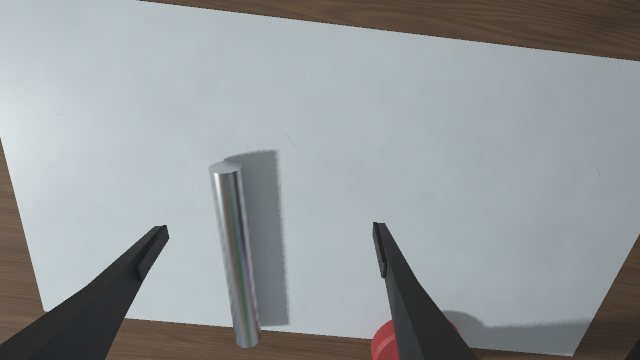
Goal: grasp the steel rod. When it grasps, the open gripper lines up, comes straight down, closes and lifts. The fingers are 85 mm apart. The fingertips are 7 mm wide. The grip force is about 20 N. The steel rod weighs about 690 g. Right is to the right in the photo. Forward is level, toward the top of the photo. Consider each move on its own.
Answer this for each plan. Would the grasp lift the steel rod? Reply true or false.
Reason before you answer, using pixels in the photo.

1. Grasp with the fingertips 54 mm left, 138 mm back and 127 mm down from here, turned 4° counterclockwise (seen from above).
Open fingertips: [185, 288] and [282, 282]
Their height above the table: 19 mm
Way in: clear.
The fingers overlap it by 6 mm from their tips.
They meet a corner or a slope.
That's too steep for friction to hold.
Answer: false

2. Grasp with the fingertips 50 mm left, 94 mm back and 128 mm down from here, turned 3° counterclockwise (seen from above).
Open fingertips: [182, 245] and [285, 239]
Their height above the table: 19 mm
Way in: clear.
The fingers overlap it by 7 mm from their tips.
They meet a corner or a slope.
That's too steep for friction to hold.
Answer: false

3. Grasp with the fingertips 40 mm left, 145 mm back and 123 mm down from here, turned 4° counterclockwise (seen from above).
Open fingertips: [202, 298] and [299, 291]
Their height above the table: 23 mm
Way in: clear.
The fingers overlap it by 2 mm from their tips.
They meet a corner or a slope.
That's too steep for friction to hold.
Answer: false
